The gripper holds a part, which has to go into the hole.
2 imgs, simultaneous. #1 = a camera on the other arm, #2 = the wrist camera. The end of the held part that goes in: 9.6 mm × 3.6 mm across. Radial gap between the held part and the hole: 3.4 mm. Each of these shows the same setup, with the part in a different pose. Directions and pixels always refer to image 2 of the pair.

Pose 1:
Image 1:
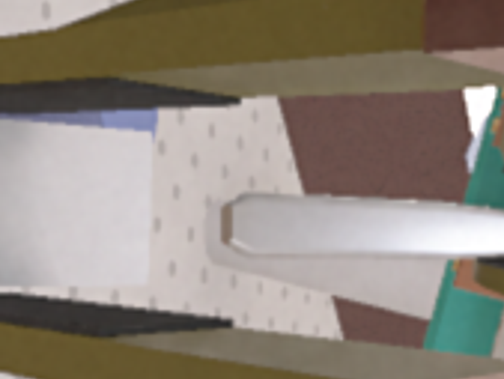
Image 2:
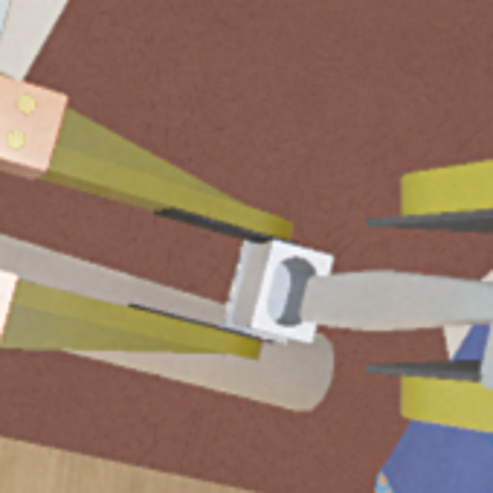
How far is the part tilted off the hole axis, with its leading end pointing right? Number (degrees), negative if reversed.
0
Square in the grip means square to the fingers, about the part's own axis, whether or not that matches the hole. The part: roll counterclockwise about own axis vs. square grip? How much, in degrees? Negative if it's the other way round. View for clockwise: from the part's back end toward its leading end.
-14
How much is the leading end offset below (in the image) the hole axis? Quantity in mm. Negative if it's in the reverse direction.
+1.6
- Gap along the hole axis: 22.2 mm

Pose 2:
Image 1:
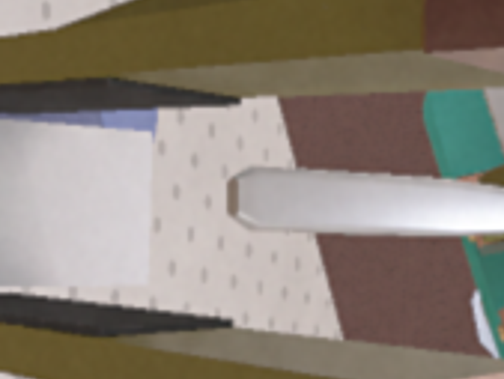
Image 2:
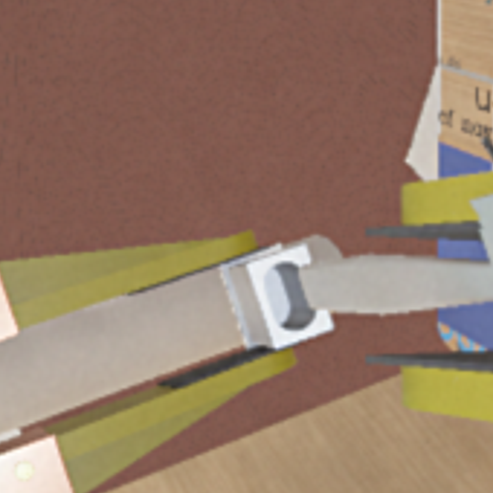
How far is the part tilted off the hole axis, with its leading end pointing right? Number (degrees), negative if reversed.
0
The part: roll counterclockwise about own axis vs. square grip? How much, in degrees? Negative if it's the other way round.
+19
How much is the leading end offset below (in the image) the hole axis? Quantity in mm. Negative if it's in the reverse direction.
-2.0
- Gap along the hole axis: 23.8 mm

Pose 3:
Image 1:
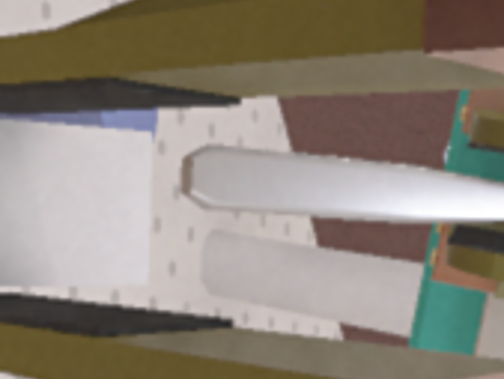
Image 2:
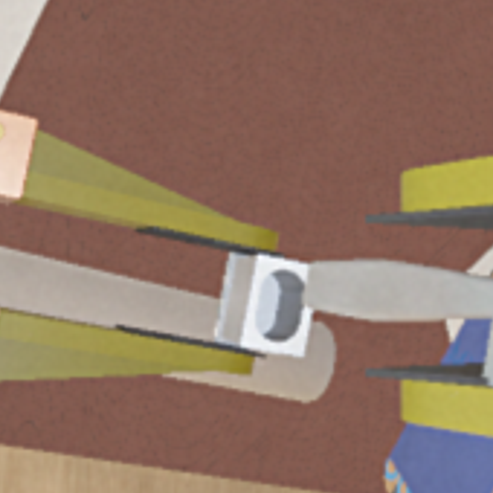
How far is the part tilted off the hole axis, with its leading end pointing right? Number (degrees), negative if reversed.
0
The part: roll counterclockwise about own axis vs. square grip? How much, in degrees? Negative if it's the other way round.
-10
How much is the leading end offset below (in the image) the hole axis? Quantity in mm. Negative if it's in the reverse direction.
-4.5
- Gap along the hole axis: 16.7 mm

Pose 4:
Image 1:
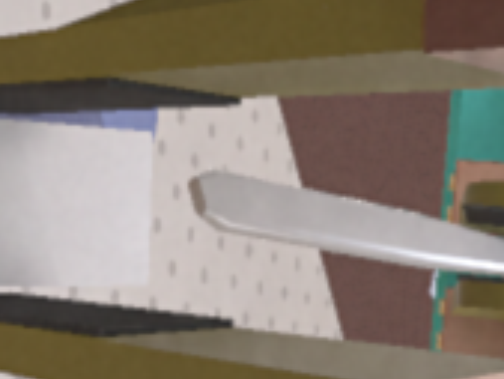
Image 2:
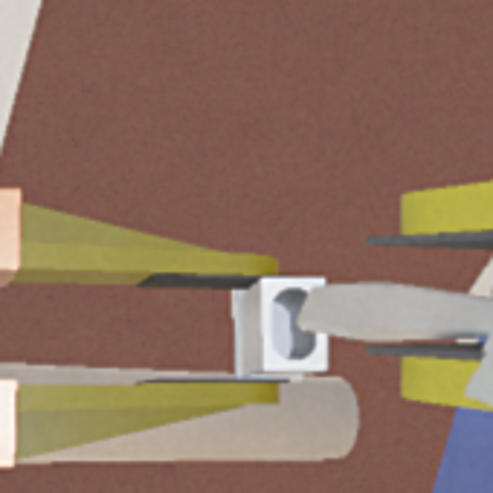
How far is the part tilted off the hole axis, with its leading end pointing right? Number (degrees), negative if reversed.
-1
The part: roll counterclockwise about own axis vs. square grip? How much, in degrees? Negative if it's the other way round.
-25
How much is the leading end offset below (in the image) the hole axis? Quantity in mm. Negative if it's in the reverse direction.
-2.1
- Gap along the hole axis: 16.4 mm
